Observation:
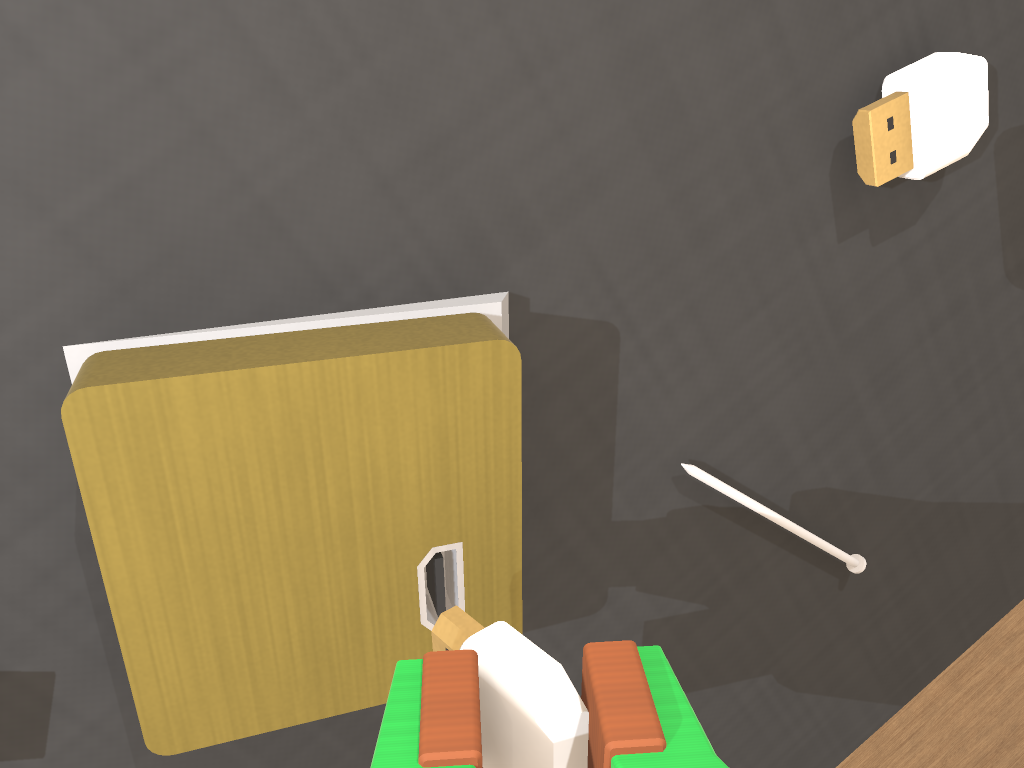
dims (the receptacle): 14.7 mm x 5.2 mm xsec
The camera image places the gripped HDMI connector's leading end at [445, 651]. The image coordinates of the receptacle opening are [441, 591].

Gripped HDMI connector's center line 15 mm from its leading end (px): [511, 709]
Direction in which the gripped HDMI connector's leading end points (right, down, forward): [-0.64, -0.27, 0.72]
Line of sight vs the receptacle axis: 39°
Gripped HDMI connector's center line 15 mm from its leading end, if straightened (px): [472, 729]
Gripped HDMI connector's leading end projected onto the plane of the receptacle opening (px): [428, 601]

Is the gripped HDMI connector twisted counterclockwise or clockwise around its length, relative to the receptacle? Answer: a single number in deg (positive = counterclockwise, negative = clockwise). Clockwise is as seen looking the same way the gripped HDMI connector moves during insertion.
0

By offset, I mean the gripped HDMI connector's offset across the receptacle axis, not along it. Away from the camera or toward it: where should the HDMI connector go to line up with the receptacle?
Toward it

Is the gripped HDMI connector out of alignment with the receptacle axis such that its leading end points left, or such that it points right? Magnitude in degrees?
22° left

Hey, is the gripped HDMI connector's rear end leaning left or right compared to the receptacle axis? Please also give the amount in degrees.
22° right
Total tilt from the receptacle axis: 22°
